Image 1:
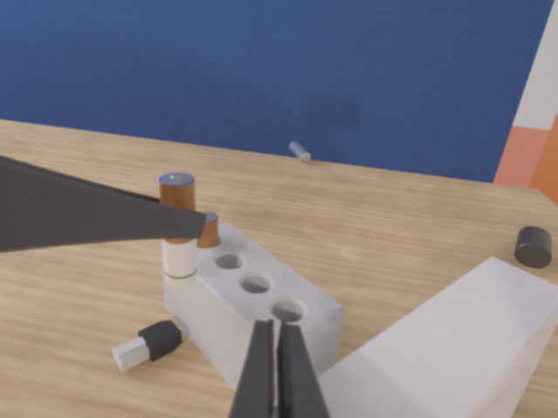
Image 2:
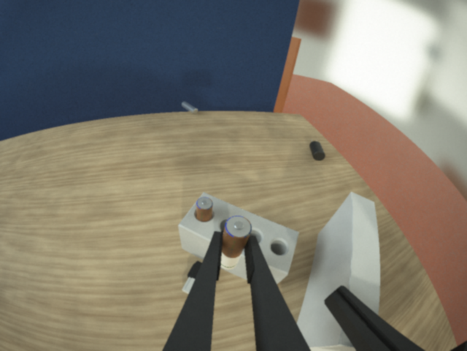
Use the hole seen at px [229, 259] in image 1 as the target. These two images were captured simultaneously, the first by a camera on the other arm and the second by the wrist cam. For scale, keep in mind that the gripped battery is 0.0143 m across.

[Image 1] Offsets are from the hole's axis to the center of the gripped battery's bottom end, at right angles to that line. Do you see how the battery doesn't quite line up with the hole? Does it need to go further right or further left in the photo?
It needs to go further right.
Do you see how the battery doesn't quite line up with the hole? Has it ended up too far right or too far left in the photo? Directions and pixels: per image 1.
It's ended up too far left.
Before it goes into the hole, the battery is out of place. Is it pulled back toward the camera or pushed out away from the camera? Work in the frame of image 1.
Pulled back
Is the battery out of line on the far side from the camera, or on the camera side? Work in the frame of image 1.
On the camera side, 31.7 mm.
